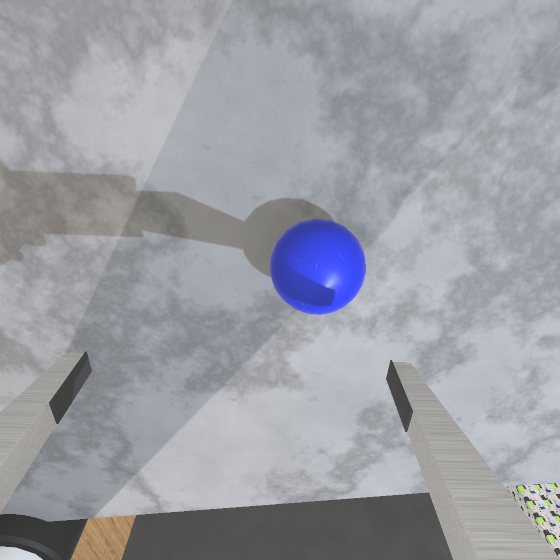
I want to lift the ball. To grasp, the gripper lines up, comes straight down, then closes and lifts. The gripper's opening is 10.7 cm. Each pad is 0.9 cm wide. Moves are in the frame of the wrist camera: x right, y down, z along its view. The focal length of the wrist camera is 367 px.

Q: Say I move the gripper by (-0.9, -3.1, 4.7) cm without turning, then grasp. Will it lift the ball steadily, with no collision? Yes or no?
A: No

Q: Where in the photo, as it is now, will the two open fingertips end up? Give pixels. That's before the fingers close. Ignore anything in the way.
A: (120, 275) and (340, 283)

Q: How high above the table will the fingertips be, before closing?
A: 3.1 cm
